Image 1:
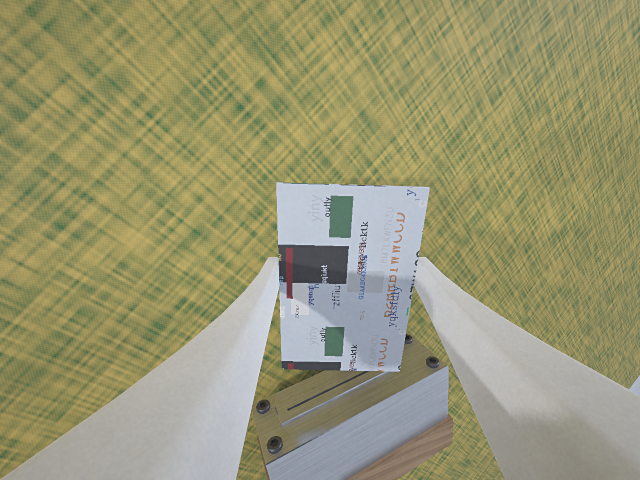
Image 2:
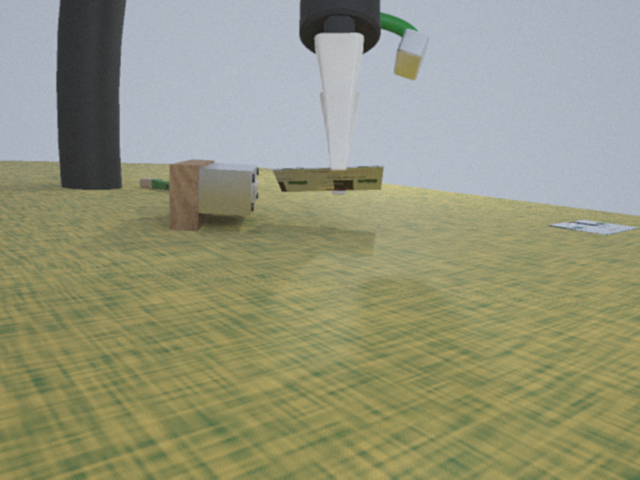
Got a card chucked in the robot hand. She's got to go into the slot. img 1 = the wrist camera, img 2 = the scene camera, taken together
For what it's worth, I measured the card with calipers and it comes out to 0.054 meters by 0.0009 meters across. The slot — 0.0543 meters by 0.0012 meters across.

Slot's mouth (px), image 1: [338, 385]
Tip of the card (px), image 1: [340, 370]
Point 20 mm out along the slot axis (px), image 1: [333, 353]
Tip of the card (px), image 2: [277, 181]
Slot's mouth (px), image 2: [256, 189]
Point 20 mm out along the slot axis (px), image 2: [280, 190]
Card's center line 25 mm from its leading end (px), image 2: [307, 180]
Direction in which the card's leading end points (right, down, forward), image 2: [-1.00, 0.02, 0.07]
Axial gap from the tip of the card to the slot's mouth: 16.8 mm
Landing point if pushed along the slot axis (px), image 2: [256, 180]
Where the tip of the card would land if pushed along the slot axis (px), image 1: [344, 396]
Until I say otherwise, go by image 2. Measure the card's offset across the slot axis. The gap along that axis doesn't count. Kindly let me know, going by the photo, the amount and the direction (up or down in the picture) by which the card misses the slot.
Up, 7.7 mm
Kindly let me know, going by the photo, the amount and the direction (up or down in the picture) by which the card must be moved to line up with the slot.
Down, 7.7 mm
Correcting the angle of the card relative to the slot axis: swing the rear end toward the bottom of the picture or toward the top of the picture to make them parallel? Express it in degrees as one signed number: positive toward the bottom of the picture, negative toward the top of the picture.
4
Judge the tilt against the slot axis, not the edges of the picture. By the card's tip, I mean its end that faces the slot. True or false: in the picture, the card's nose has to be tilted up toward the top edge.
True
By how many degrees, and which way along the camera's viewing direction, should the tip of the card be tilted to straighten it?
8° toward the camera
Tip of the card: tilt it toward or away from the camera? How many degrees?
Toward, 8°
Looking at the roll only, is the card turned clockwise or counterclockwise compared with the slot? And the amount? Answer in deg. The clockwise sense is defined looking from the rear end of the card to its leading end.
Clockwise, 24 deg
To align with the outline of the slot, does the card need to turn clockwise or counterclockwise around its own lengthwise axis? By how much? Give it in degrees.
Counterclockwise, 24 deg
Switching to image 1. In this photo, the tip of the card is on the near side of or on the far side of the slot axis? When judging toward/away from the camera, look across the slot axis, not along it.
Near side
